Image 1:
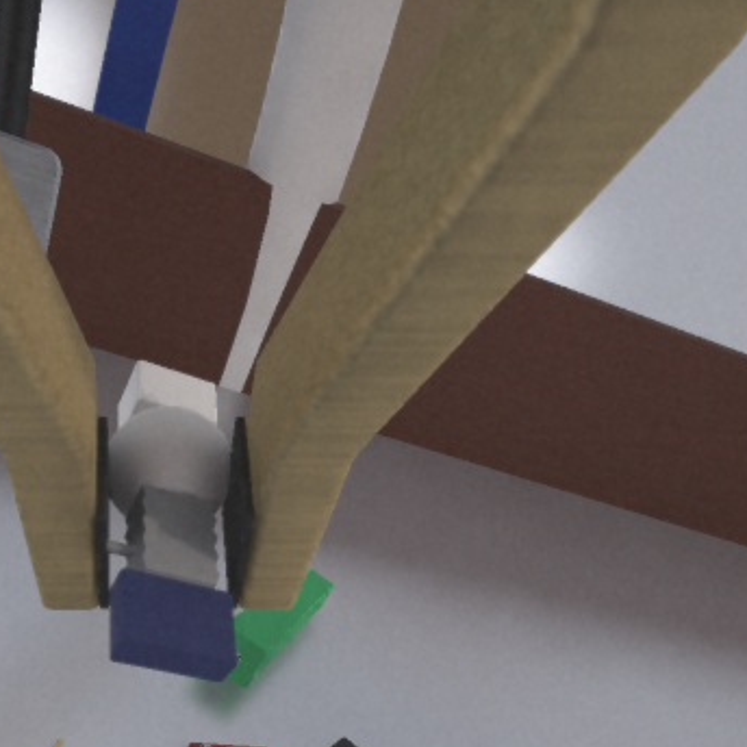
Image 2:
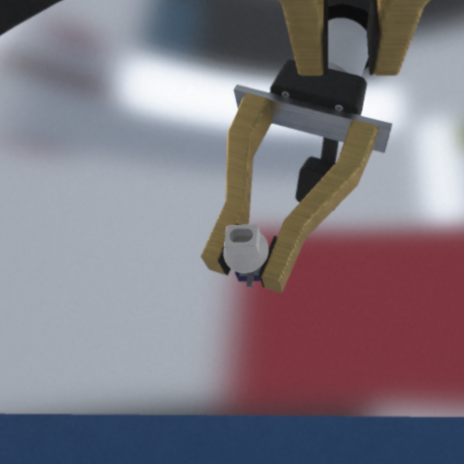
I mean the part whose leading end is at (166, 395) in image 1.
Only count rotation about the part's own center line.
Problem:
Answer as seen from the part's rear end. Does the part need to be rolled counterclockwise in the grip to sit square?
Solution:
Yes
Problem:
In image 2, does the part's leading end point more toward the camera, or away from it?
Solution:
Toward
